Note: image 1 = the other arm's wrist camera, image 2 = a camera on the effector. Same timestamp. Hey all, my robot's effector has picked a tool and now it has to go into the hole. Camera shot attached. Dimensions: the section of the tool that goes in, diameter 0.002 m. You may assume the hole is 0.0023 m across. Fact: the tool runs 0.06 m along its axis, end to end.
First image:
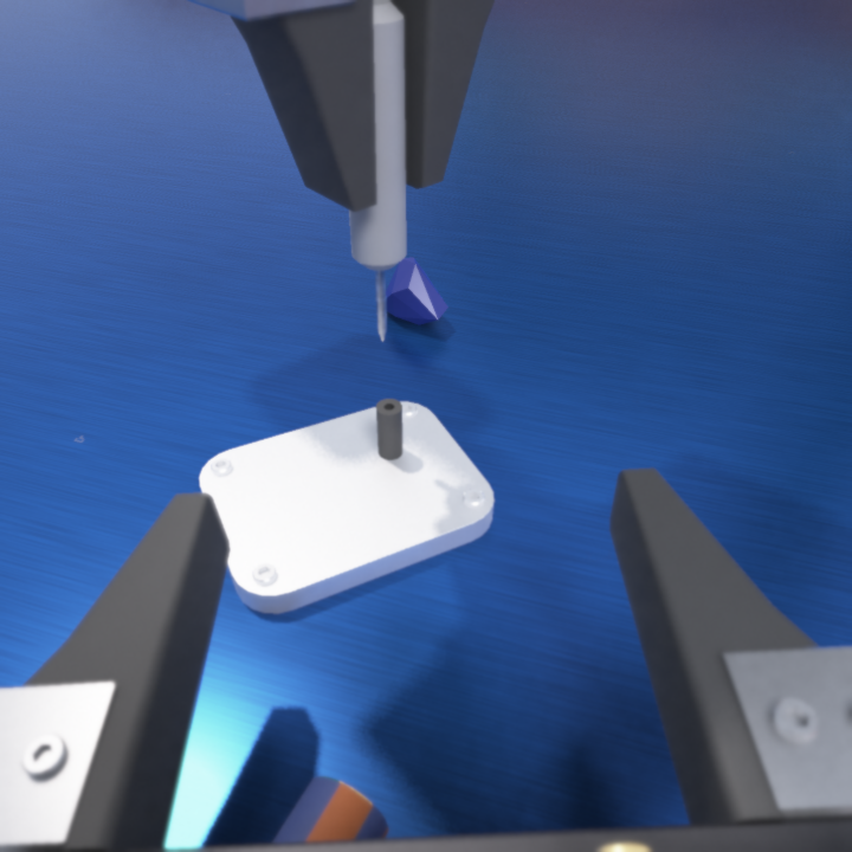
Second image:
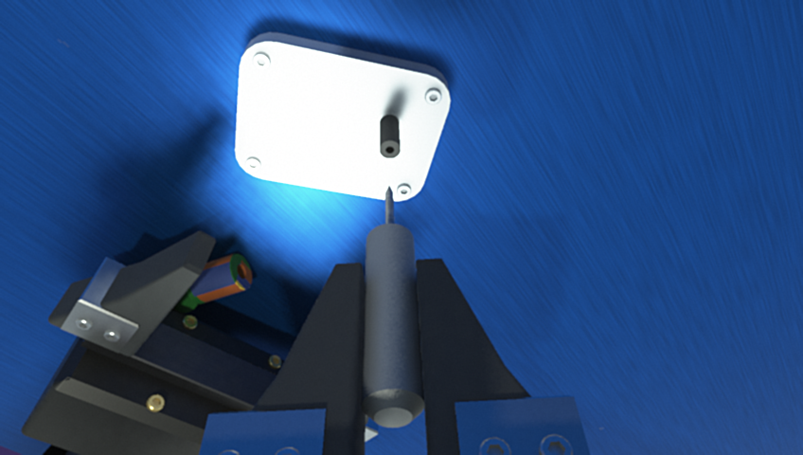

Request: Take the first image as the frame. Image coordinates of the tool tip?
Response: (382, 341)
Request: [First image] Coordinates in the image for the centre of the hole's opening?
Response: (389, 406)
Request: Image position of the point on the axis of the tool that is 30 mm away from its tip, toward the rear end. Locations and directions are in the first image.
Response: (377, 196)
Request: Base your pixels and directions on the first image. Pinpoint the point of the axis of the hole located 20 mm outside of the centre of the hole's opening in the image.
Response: (386, 327)
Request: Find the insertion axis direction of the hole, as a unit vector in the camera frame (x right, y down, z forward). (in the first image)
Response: [-0.01, 0.76, 0.65]
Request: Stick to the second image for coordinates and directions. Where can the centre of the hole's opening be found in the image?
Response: (389, 150)
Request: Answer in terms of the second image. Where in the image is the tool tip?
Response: (389, 185)
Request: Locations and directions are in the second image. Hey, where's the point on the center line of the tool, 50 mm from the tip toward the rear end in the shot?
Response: (392, 364)
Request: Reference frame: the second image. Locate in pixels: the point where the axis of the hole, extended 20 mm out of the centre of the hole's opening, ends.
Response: (390, 198)
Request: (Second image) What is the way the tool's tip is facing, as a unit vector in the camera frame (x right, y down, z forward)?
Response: [-0.02, -0.66, 0.75]
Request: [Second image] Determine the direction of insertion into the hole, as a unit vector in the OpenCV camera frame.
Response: [-0.02, -0.66, 0.75]
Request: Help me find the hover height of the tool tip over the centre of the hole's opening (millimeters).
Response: 16 mm
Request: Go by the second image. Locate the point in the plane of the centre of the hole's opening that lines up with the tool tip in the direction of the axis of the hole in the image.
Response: (388, 146)
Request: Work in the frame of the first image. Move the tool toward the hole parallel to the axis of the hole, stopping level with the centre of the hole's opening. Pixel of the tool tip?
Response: (384, 405)
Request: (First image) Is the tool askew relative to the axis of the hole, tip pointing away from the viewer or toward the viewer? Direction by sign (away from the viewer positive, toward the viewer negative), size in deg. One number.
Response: 0
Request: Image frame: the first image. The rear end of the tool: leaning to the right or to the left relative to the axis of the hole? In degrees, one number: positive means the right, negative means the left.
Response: 0
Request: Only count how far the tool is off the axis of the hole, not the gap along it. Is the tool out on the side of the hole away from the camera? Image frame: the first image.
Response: Yes
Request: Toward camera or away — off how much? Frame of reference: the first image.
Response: 1 mm away from the camera.
